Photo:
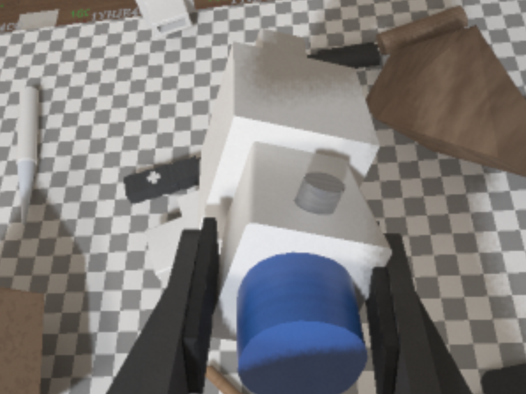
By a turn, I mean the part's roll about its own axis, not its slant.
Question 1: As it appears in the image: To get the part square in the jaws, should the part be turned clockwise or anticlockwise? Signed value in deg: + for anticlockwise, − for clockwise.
17
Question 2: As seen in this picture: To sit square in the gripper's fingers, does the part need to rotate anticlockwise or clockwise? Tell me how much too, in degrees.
Anticlockwise, 17°
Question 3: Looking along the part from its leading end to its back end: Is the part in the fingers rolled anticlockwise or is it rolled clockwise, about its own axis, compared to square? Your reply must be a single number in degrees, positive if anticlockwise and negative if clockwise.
17
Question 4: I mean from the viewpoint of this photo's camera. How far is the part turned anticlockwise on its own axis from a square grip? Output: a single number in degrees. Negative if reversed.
-17
